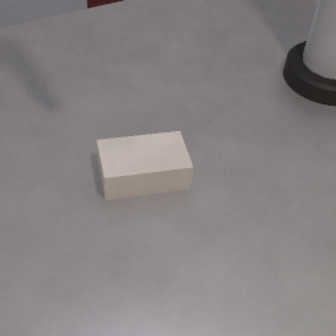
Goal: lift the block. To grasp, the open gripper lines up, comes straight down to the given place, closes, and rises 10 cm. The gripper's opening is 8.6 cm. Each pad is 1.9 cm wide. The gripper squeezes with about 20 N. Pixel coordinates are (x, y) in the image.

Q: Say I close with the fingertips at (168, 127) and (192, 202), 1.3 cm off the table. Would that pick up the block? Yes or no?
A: Yes
